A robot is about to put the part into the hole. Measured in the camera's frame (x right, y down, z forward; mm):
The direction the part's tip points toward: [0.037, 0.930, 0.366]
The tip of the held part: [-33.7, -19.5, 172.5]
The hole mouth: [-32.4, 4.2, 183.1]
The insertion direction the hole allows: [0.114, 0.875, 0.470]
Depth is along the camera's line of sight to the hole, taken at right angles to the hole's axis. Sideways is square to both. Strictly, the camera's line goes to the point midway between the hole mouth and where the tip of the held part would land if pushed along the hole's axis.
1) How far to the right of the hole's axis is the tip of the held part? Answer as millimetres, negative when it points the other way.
2.1
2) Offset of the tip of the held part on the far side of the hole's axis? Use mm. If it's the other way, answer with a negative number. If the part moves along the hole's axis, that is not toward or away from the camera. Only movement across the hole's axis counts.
1.4
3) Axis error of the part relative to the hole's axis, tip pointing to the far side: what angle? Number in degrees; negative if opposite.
-5.5
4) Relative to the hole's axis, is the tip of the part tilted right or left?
left
